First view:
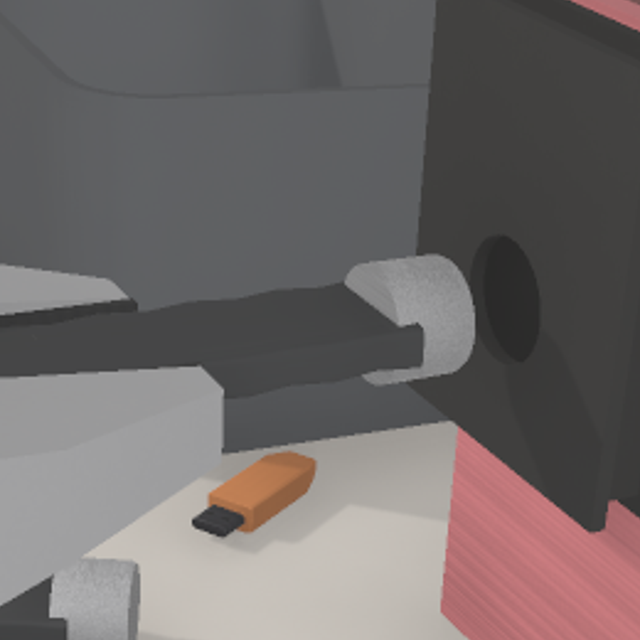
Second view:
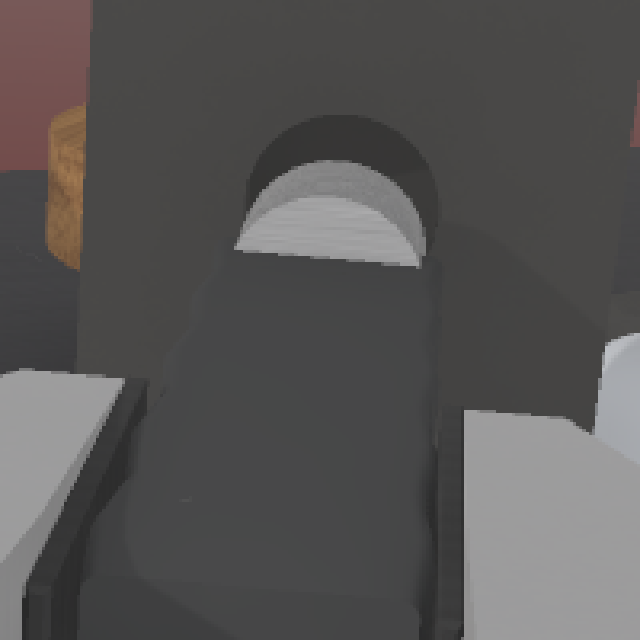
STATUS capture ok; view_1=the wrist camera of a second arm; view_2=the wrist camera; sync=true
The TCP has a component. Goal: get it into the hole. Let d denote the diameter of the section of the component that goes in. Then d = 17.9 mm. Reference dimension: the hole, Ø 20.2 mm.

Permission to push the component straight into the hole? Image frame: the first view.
Yes. It's lined up and straight, so slide it straight in.
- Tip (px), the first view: (445, 313)
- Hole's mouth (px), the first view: (503, 300)
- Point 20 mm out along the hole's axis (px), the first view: (390, 317)
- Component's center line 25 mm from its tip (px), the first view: (295, 336)
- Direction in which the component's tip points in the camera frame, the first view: [0.83, -0.20, 0.52]
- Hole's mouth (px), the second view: (342, 209)
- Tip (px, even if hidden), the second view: (334, 246)
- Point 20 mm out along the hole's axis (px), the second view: (327, 271)
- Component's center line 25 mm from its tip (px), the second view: (313, 340)
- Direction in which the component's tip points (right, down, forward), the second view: [-0.01, -0.26, 0.96]
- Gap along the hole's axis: 10.5 mm
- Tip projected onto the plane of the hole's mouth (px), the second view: (341, 215)
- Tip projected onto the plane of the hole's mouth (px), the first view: (503, 304)
